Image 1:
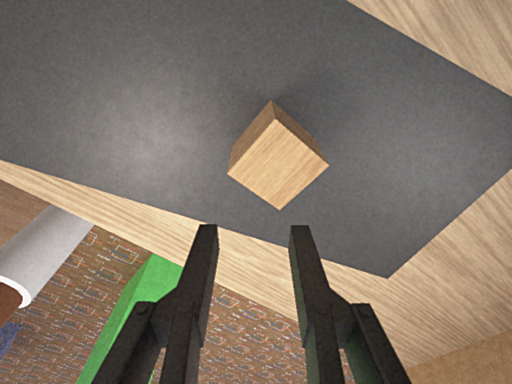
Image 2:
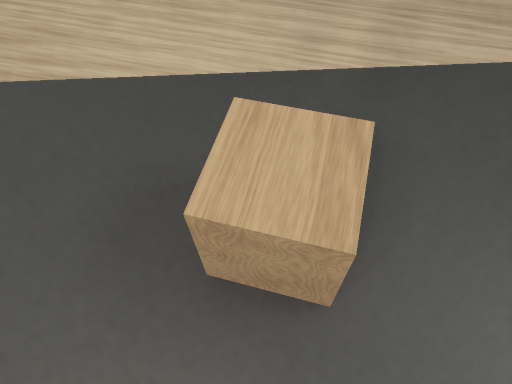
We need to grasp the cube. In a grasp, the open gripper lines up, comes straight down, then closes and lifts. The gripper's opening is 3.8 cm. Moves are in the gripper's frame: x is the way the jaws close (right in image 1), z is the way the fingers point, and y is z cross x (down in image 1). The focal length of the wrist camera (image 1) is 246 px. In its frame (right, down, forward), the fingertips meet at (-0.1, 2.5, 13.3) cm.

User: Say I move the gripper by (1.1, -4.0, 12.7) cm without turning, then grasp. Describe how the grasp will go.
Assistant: It slips out as the fingers close.
